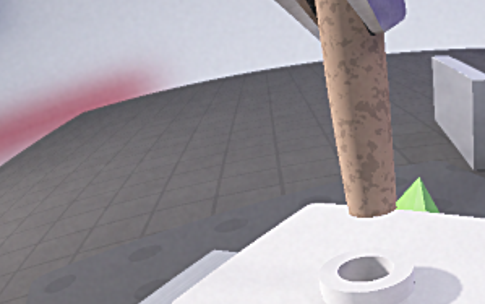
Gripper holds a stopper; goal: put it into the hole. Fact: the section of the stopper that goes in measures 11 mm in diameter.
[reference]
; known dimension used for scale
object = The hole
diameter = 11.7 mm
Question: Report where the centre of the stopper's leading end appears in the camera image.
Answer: [372, 209]

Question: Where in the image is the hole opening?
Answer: [365, 268]

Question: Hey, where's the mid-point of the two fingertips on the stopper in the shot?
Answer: [363, 32]

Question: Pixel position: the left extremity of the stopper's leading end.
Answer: [348, 212]

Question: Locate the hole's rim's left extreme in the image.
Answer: [337, 271]

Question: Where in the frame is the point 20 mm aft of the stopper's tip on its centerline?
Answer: [360, 109]

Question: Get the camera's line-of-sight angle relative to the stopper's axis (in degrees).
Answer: 72 degrees

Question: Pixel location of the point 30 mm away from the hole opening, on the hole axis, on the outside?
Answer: [350, 123]

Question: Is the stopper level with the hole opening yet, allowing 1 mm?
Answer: no

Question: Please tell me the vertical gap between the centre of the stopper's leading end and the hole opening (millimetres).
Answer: 12.0 mm

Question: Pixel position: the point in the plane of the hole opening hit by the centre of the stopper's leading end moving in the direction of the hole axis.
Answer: [378, 263]

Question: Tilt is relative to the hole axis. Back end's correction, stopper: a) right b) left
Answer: a

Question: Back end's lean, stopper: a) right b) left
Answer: b

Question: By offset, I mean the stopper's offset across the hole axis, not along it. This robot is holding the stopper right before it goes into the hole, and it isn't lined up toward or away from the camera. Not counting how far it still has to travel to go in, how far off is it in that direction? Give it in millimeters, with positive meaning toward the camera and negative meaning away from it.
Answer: -1.5 mm

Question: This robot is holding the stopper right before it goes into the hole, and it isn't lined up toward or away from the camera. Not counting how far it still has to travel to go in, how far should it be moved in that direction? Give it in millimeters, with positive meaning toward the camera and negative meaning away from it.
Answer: +1.5 mm

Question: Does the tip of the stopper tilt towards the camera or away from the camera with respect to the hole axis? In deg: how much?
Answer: towards, 2 degrees

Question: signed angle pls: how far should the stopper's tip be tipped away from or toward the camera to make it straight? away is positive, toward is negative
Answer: +2°

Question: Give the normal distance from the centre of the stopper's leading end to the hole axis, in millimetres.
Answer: 3.0 mm
